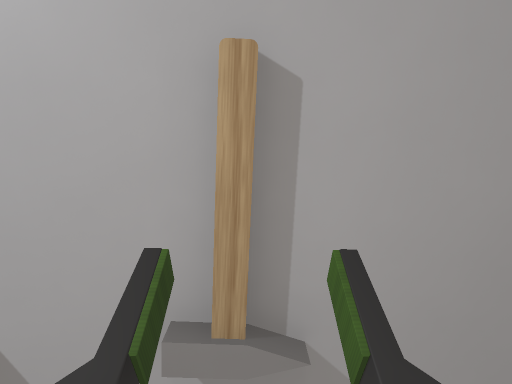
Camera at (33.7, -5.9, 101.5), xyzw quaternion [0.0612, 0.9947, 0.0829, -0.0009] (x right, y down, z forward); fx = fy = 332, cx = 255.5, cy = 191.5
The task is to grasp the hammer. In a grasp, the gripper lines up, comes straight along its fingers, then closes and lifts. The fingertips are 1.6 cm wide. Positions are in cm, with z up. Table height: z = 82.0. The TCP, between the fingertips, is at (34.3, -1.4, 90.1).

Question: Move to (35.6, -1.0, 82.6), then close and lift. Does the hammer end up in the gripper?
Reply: Yes

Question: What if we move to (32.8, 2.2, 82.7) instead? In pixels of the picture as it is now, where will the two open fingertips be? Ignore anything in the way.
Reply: (236, 271) and (331, 272)

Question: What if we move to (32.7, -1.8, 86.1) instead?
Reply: (224, 220) and (343, 221)
